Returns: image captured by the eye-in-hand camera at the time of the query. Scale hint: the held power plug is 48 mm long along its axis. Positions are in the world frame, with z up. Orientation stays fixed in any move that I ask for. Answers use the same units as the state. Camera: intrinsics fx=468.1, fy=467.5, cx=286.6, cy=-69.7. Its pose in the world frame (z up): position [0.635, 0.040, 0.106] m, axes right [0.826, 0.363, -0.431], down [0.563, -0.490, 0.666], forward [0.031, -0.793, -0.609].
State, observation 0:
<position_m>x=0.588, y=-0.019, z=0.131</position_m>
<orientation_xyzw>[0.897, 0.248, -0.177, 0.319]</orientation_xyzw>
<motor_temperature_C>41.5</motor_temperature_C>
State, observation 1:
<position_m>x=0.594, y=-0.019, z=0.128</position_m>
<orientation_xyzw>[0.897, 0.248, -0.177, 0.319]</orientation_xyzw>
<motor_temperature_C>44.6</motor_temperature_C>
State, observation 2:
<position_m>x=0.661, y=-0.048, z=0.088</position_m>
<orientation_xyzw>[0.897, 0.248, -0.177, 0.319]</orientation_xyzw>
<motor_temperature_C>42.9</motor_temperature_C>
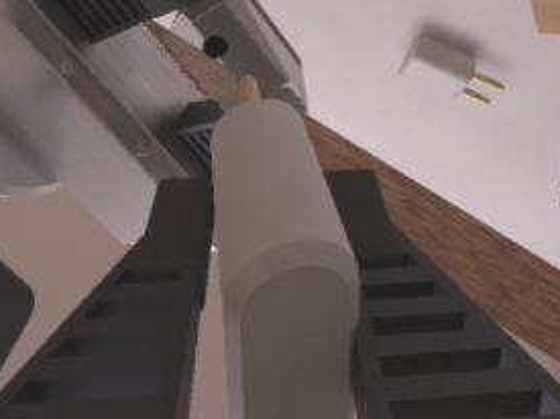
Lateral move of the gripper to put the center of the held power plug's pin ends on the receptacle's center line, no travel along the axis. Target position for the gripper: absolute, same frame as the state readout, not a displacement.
x=0.656, y=-0.044, z=0.086
